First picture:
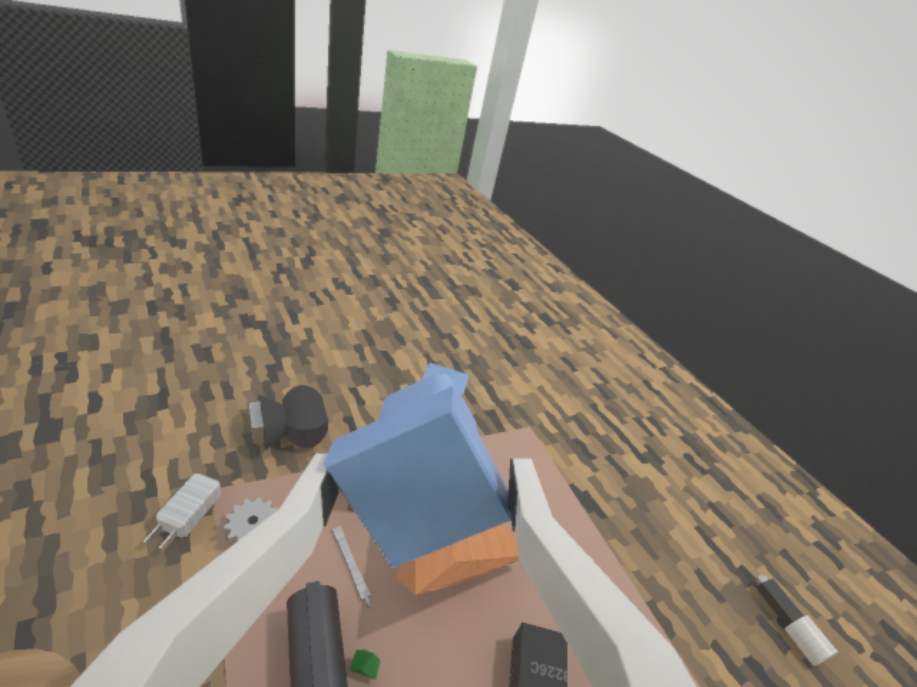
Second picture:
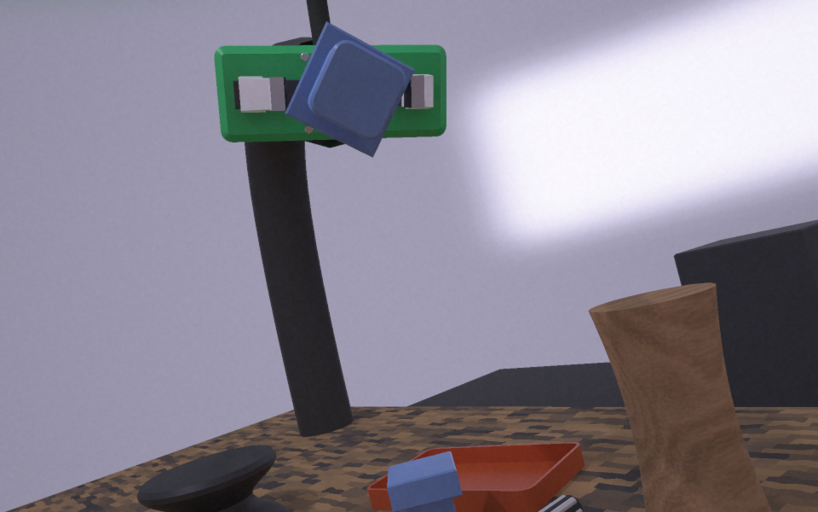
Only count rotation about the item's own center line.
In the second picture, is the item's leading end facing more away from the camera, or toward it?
Toward
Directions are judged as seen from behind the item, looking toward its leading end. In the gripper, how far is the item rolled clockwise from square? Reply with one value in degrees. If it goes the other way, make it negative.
-27.7
